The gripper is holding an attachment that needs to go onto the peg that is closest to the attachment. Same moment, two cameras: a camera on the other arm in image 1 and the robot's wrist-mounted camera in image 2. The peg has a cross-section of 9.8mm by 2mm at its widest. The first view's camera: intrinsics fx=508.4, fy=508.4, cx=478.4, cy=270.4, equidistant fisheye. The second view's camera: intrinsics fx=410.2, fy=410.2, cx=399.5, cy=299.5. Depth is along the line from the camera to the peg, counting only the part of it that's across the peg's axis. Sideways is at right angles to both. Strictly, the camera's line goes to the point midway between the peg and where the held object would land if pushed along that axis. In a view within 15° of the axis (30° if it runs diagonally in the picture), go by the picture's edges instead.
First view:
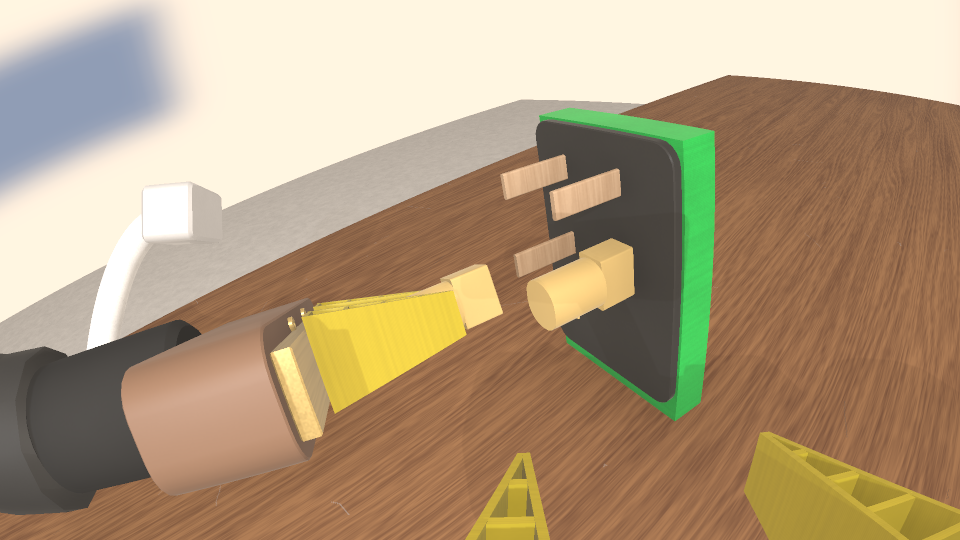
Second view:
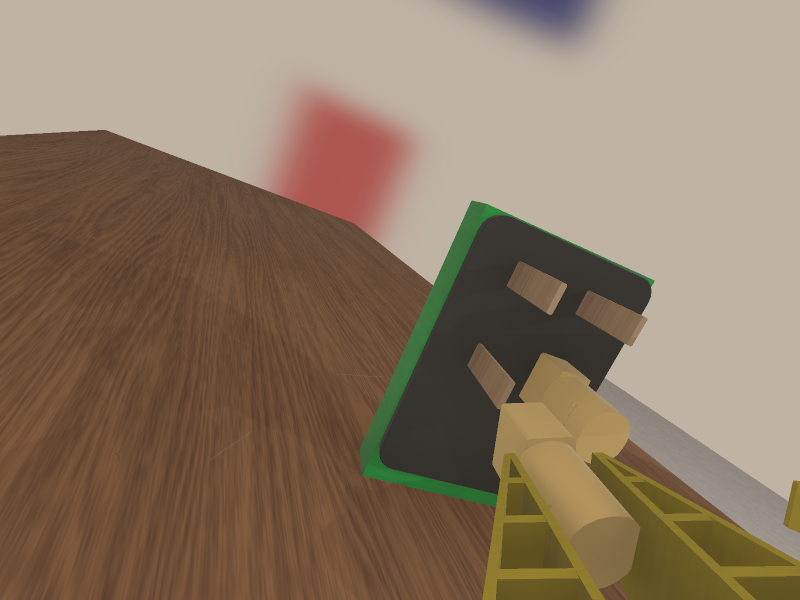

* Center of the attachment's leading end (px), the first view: (489, 288)
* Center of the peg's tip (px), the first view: (516, 266)
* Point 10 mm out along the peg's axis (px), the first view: (494, 275)
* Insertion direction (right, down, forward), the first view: [0.87, -0.36, 0.35]
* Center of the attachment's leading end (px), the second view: (516, 433)
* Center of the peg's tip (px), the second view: (505, 395)
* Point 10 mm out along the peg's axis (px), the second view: (520, 414)
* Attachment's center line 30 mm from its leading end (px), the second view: (579, 523)
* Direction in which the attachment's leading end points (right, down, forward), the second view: [-0.16, -0.30, 0.94]
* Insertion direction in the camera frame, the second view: [-0.16, -0.30, 0.94]
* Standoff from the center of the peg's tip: 12.9 mm
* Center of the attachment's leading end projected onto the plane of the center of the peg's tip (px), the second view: (498, 407)
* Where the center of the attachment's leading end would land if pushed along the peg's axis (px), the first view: (517, 276)

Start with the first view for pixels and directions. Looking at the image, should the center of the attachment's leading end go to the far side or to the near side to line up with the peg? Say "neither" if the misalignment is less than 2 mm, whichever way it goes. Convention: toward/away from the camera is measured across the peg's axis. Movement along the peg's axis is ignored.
Near side

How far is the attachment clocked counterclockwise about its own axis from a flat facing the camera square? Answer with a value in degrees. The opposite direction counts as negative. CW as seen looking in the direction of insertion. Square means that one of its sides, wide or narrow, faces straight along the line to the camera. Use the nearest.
-12

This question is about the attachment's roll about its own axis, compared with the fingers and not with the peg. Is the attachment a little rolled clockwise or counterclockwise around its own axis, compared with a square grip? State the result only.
Clockwise

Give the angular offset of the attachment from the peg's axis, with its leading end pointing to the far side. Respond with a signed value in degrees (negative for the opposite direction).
0

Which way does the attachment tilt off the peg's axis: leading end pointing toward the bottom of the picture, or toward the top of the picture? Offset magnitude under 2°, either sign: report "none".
none

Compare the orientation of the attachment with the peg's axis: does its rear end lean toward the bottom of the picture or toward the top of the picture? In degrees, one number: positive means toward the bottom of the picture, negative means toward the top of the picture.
0

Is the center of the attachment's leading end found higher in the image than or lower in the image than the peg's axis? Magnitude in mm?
Lower, 3.7 mm

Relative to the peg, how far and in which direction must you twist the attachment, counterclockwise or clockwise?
Twist it 19° clockwise.

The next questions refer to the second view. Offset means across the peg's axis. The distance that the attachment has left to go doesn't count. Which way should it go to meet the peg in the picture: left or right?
Right

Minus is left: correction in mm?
4.0 mm
